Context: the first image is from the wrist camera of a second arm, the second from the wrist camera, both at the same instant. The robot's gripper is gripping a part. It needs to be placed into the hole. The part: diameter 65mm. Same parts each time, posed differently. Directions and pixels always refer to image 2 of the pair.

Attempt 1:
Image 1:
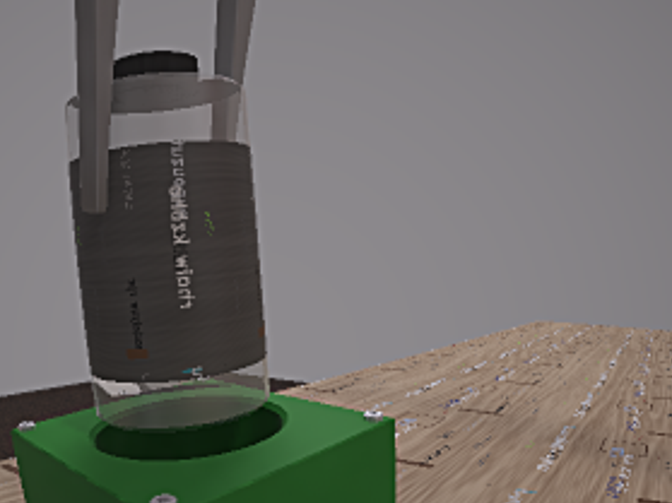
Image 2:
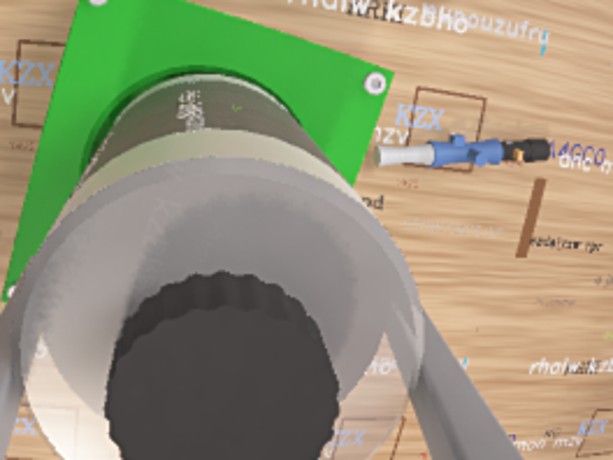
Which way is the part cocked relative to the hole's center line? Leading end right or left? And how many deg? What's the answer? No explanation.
0 degrees

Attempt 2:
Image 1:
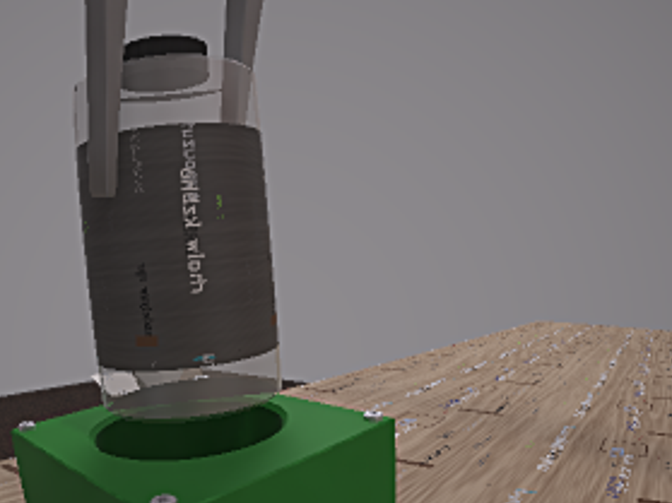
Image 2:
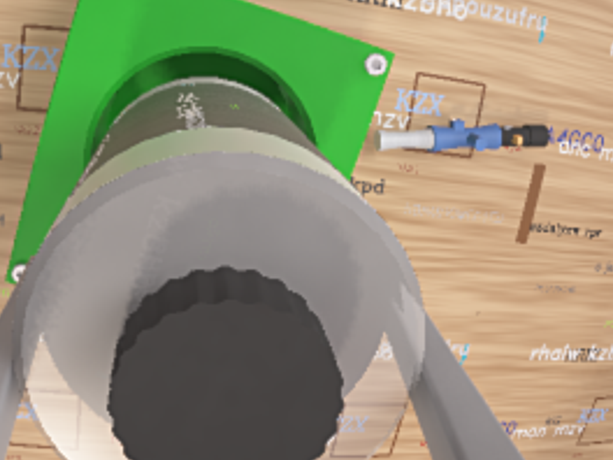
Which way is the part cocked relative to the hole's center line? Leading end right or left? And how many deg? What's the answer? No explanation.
Left, 1 degree

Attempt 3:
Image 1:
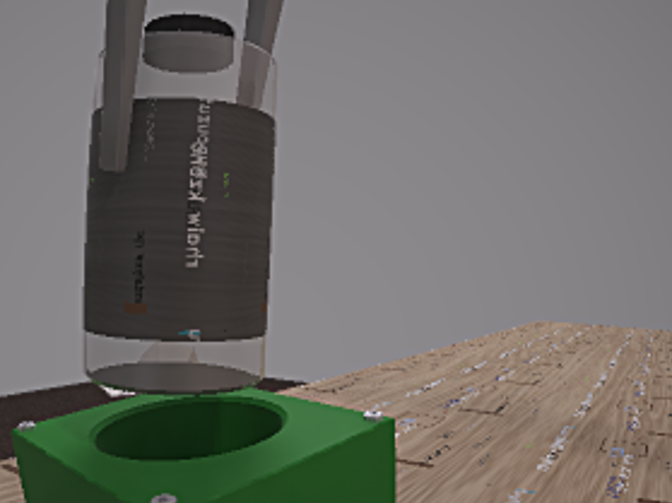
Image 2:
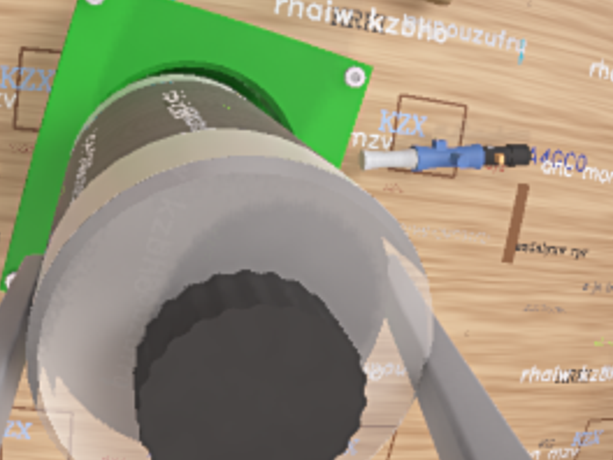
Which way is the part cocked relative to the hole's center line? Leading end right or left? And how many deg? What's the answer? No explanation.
Left, 6 degrees

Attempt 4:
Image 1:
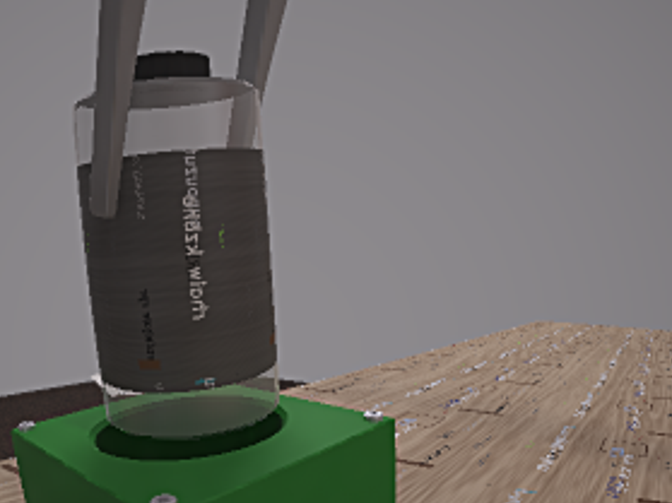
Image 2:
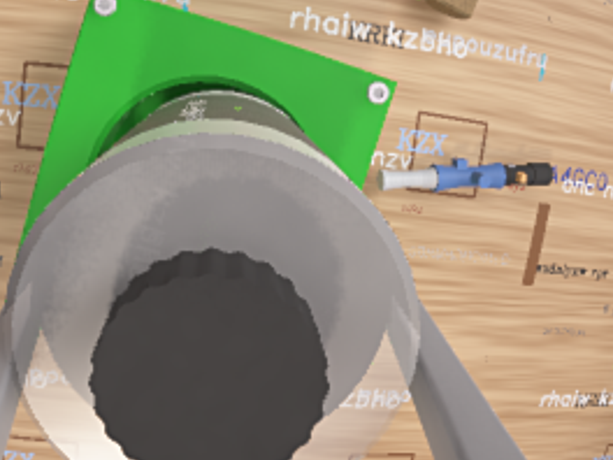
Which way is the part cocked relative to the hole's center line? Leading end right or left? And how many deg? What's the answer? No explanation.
Right, 3 degrees
